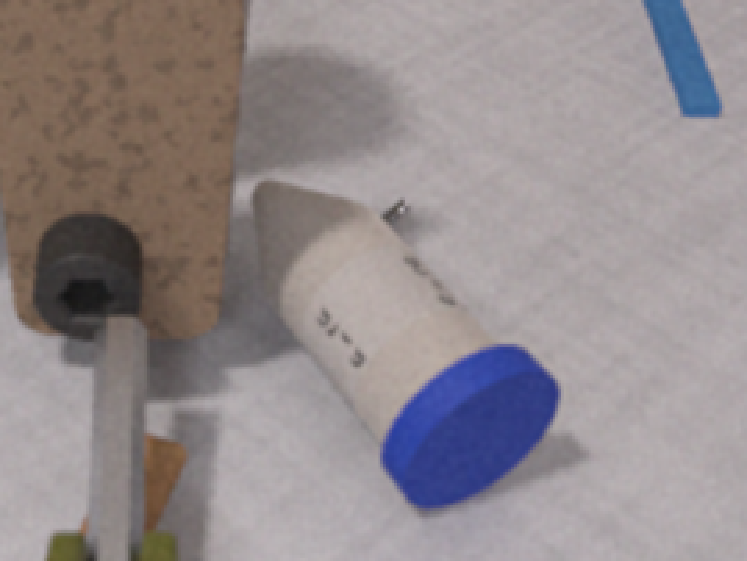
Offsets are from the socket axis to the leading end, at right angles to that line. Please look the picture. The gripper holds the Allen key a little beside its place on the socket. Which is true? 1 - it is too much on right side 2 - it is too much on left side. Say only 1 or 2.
1

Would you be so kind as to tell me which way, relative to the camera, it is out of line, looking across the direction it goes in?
Away from the camera

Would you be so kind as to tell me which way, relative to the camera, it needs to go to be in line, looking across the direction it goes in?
Toward the camera

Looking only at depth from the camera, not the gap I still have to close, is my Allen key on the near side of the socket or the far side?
It's on the far side.

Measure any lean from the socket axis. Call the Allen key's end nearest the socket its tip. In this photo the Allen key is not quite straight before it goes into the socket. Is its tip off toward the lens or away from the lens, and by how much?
Toward the lens, 11°

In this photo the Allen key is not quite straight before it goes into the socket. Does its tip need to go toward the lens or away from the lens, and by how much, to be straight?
Away from the lens, 11°

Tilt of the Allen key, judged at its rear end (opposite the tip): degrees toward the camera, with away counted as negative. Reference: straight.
-11°
